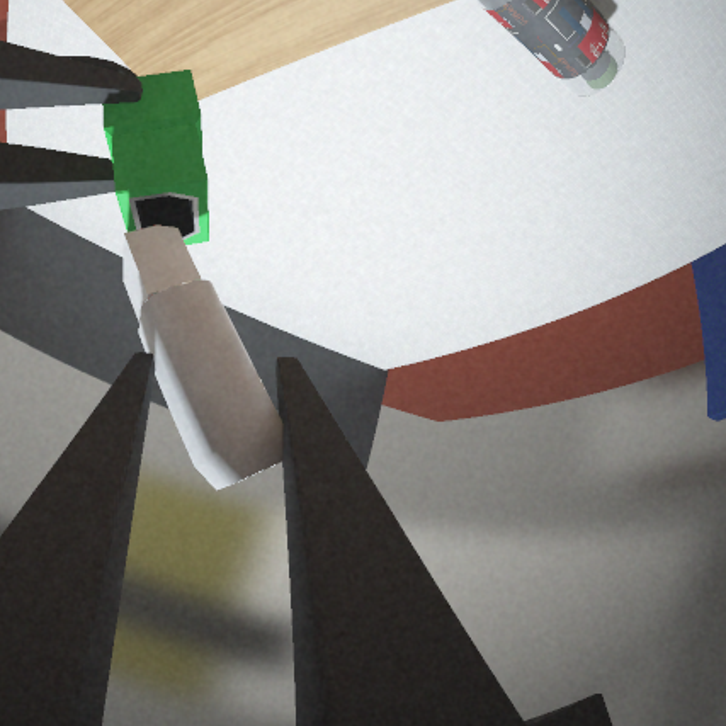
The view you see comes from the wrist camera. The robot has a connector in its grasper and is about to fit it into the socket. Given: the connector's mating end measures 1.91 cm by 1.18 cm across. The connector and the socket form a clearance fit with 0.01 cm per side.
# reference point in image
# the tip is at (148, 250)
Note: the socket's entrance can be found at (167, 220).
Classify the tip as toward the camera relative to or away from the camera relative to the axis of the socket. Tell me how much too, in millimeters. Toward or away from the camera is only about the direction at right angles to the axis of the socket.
away, 0.4 mm

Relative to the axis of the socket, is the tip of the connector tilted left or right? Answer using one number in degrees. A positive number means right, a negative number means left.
-13

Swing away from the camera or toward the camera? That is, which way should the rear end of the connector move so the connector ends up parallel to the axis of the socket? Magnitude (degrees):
away, 1°

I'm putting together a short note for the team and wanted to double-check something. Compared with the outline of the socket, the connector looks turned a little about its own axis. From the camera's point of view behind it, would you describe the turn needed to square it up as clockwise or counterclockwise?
Counterclockwise

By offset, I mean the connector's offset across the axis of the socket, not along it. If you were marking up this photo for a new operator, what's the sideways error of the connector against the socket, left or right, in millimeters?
Left, 4.9 mm
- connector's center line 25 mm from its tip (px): (192, 353)
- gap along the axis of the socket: 6.8 mm
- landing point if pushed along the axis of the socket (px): (145, 224)
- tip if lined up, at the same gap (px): (171, 246)
